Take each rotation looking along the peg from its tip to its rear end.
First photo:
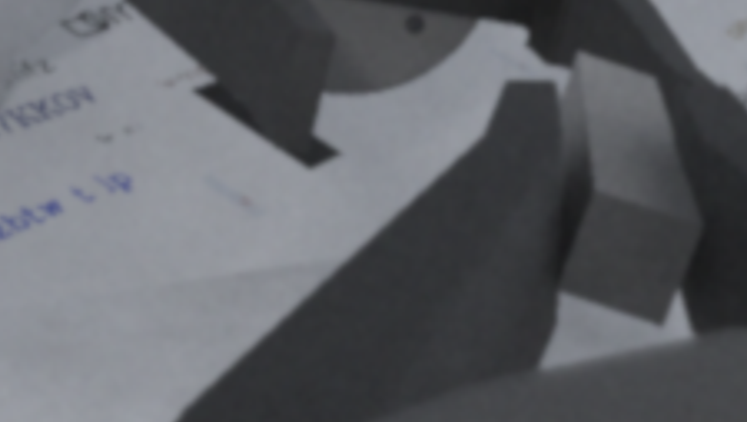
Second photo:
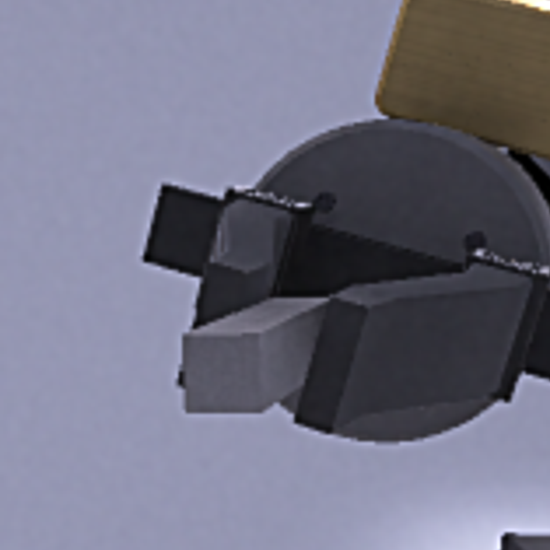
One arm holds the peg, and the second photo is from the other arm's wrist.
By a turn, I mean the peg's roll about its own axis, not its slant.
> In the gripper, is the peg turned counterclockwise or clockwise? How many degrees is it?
Counterclockwise, 18.0°

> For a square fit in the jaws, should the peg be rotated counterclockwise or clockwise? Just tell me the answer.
Clockwise
